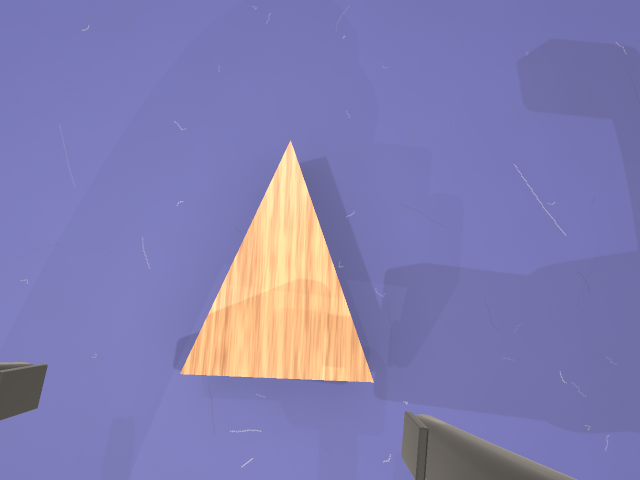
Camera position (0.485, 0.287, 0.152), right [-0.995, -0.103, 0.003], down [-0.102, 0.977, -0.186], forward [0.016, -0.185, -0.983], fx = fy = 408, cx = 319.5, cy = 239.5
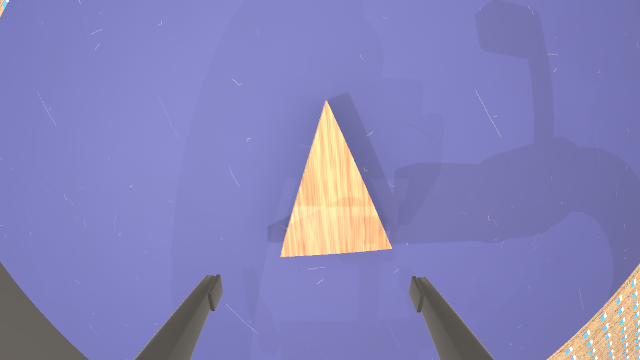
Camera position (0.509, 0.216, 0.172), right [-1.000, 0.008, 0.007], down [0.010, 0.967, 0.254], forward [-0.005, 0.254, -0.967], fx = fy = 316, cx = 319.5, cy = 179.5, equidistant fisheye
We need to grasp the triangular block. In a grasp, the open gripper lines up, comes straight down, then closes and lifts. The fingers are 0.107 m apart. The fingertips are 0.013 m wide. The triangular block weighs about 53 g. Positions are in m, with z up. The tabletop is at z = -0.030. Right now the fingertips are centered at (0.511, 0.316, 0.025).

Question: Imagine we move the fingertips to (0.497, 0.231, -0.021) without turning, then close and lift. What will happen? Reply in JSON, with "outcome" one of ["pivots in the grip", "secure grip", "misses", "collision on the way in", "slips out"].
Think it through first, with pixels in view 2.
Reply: Open fingertips: (250, 122) and (421, 125)
Their height above the table: 0.009 m
Way in: clear.
The fingers overlap it by 0.018 m from their tips.
Width at the pads: 0.013 m
Once gripped, the pads press on it about 20° from head-on.
Weight: about 53 g
Center of mass: (332, 200), 0.049 m horizontally from the middle of where it's gripped
The pads can hold that.
Answer: {"outcome": "secure grip"}

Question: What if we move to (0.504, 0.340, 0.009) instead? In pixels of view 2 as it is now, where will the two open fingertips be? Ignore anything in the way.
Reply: (243, 301) and (409, 301)

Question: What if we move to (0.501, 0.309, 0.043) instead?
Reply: (228, 292) and (436, 291)
